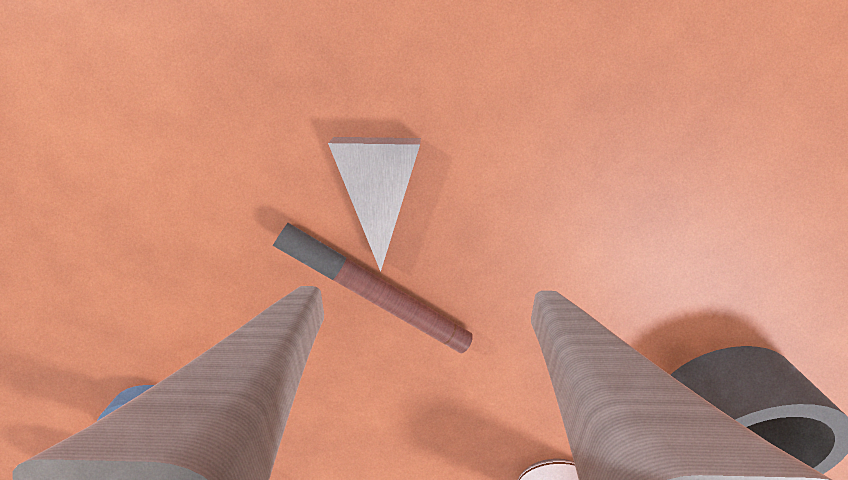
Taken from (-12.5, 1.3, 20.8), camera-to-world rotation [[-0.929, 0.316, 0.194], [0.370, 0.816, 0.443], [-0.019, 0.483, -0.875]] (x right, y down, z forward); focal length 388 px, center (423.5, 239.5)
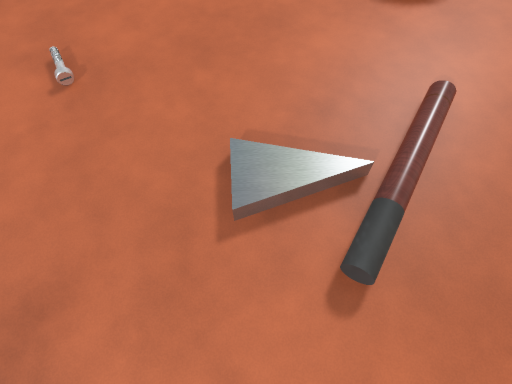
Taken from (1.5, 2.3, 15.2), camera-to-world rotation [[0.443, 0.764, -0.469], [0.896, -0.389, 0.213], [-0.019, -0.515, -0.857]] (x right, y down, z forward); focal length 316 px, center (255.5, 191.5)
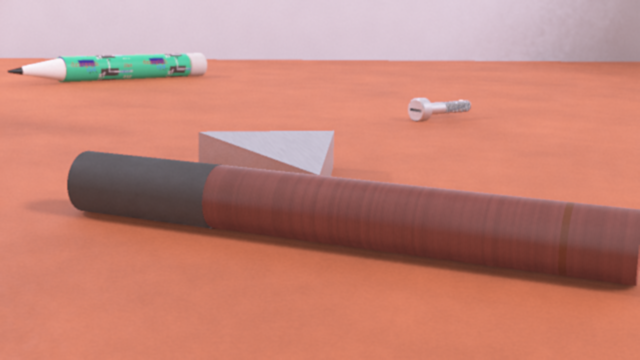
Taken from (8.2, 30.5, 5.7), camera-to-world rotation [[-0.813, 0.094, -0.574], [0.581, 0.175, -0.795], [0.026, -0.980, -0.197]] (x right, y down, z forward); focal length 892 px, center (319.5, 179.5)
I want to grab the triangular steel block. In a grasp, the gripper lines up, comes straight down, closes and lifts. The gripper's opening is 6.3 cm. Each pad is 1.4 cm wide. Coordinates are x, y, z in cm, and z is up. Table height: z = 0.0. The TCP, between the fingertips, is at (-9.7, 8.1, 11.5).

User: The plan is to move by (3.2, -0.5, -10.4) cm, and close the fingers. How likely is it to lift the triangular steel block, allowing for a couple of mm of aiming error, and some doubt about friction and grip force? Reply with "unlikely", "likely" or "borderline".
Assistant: borderline

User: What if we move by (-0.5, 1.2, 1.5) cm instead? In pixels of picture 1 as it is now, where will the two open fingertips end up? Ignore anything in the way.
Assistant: (345, 362) and (573, 367)

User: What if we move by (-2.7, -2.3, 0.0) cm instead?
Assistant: (370, 207) and (613, 211)

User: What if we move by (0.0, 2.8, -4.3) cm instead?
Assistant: (378, 288) and (526, 291)
